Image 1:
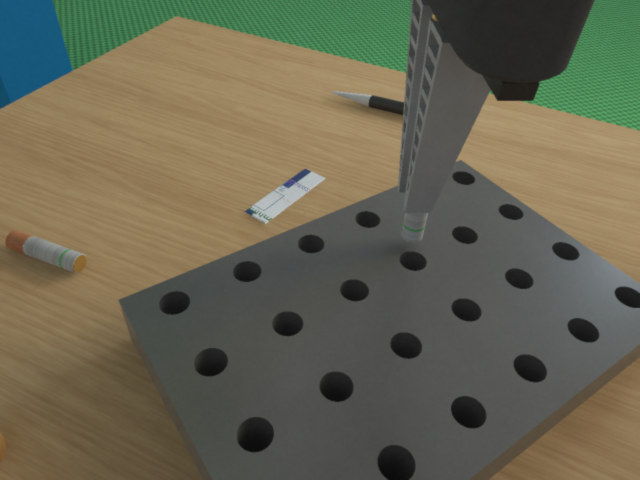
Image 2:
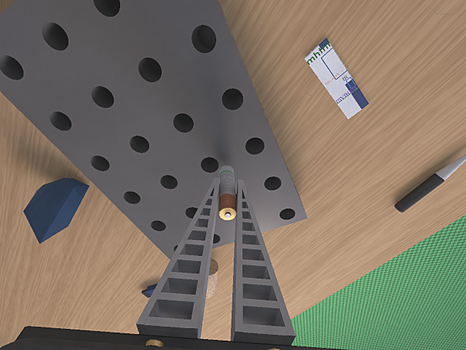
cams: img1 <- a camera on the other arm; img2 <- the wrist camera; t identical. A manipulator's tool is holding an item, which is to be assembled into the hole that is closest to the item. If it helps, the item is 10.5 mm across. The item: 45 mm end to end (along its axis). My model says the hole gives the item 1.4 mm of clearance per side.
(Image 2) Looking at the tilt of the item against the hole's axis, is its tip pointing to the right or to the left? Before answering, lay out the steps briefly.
Tip at (226,170)
30 mm back along its center line: (227,198)
If it were straight, that would be at (225,197)
The difference has a component of 2.1 px to the right
At about 1.63 px/mm, that's 2.1 / 1.63 = 1.3 mm
Its back end leans asin(1.3 / 30) = 2° that way, so its tip points to the left
So: left

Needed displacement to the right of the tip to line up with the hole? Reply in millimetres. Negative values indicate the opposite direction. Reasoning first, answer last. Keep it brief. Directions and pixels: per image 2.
Tip at (226,170), hole at (209,165)
Gap along the axis ≈ 4.7 mm
Pushed straight in, it lands at (226,167)
Its miss has a component of 16.9 px to the right
Scale that way ≈ 1.37 px/mm
Offset = 16.9 / 1.37 = 12.3 mm
So: -12.3

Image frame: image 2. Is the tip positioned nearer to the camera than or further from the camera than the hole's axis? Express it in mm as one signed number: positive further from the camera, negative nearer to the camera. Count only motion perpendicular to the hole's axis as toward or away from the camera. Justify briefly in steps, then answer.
Image 2: tip at (226,170), hole at (209,165)
Image 1: tip at (411,236), hole at (413,260)
Let g be the gap along the axis, d the offset away from image 2's camera, and s the offset to the right in image 2
s ≈ 12.3 mm
In image 2 it looks 2.2 mm out along the axis: 0.54 g + 0.84 d - 0.06 s = 2.2
In image 1 it looks -3.5 mm across the axis (right is positive): 0.95 d - 0.32 s = -3.5
Solving: g = 4.7 mm, d = 0.5 mm
So: 0.5
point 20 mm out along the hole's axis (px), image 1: (420,230)
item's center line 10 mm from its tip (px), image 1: (414,220)
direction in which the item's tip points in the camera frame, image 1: [-0.05, 0.76, 0.65]
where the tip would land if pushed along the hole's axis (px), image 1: (410,243)

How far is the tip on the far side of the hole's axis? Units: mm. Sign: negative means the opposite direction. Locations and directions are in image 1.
11.8

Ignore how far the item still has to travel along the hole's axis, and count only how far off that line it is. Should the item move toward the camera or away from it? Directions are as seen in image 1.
toward
